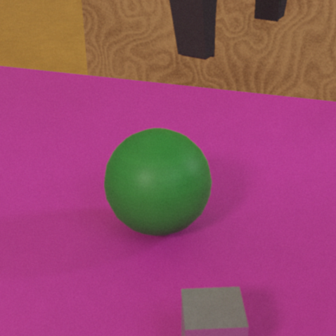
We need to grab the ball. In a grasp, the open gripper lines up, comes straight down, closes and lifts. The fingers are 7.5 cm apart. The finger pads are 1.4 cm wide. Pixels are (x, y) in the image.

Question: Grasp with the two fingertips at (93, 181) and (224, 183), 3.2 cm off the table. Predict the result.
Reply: It's held firmly, and lifts cleanly.
